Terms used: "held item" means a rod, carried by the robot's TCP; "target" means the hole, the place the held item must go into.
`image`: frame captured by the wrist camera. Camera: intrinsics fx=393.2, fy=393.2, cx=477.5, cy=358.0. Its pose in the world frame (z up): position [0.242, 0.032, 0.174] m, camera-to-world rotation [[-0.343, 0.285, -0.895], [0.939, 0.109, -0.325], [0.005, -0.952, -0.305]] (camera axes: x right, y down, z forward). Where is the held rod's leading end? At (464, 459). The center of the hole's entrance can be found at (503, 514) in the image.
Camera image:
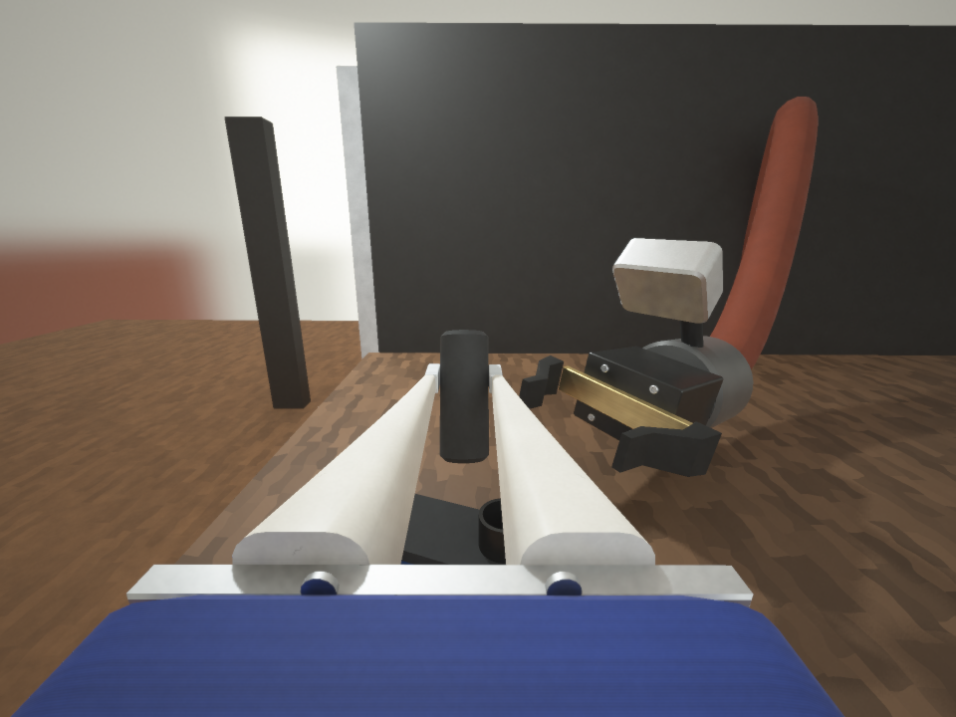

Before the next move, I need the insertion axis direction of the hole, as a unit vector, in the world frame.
[0.00, 0.00, -1.00]

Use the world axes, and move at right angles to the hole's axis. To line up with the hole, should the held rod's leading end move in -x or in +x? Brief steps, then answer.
Move right ≈ 18.6 mm, along [-0.32, 0.95, 0.00]
Move away from the camera ≈ 19.3 mm, along [-0.95, -0.32, 0.00]
x: 18.6 × -0.32 + 19.3 × -0.95 = -24.3 mm
Answer: -x

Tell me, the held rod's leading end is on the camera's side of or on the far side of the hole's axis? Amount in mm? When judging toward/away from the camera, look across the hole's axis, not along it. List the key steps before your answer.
Tip at (464, 459), hole at (503, 514)
Gap along the axis ≈ 43.6 mm
Pushed straight in, it lands at (464, 541)
Its miss has a component of 28.3 px towards the camera
Scale that way ≈ 1.47 px/mm
Offset = 28.3 / 1.47 = 19.3 mm
Answer: 19.3 mm to the camera's side

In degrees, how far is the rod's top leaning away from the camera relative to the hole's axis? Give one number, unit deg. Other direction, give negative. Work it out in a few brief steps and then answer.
If it were straight, the rod would be seen about 58° from end-on
It's seen about 79° from end-on
Its top leans 79 - 58 = 21° away from the camera, so its tip points towards the camera
Answer: 21

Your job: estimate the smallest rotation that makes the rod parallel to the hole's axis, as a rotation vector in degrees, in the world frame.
[-8, 20, 0]

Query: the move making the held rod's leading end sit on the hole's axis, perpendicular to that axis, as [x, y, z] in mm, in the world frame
[-24.2, 11.5, 0.0]

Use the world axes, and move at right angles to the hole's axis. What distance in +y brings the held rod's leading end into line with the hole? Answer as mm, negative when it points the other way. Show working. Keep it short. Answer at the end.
Move right ≈ 18.6 mm, along [-0.32, 0.95, 0.00]
Move away from the camera ≈ 19.3 mm, along [-0.95, -0.32, 0.00]
y: 18.6 × 0.95 + 19.3 × -0.32 = 11.5 mm
Answer: 11.5

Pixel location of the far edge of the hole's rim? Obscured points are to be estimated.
(502, 500)

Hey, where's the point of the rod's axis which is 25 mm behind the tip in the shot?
(464, 401)

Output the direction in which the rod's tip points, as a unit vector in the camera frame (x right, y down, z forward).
[0.00, 1.00, -0.07]

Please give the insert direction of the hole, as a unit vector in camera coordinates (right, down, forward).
[0.00, 0.95, 0.30]

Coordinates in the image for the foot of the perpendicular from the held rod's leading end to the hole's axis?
(505, 437)

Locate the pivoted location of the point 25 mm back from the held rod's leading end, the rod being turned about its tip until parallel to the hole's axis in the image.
(463, 406)
